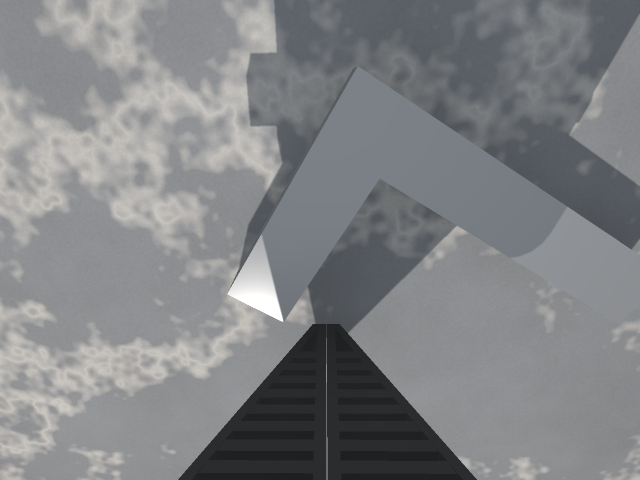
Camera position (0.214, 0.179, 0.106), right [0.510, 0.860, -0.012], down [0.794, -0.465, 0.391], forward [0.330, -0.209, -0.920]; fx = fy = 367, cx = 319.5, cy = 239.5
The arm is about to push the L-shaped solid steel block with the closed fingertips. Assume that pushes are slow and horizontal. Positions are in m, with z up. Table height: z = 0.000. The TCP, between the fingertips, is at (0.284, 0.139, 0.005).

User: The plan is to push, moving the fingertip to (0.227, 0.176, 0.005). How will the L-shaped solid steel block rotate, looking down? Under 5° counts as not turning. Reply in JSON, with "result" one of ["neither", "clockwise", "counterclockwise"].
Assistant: {"result": "clockwise"}

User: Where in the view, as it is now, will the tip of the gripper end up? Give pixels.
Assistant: (342, 136)

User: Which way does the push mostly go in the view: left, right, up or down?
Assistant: up

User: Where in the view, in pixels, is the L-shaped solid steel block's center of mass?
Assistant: (428, 212)

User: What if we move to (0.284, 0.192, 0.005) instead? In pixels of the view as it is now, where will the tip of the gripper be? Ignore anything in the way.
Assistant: (475, 271)

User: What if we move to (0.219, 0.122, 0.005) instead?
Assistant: (165, 207)
